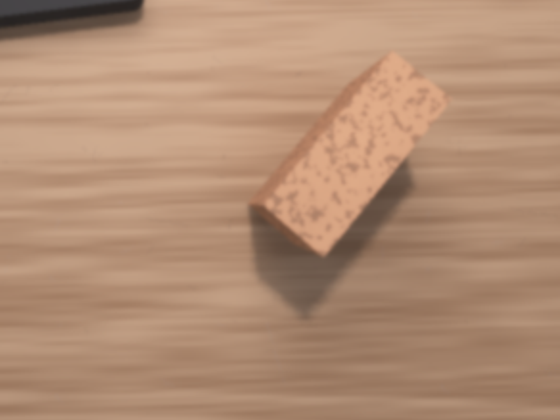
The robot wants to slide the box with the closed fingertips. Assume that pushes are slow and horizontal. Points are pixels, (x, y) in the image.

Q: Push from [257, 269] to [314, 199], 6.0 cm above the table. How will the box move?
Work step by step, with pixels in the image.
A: In the image, it goes mostly up.
The center of mass is at [337, 157]. Projected to the push's height, it's at [351, 153].
The push's line passes through the center of mass.
Pushing up, through the center of mass, slides it with almost no turn.
Answer: It slides along with almost no turn.
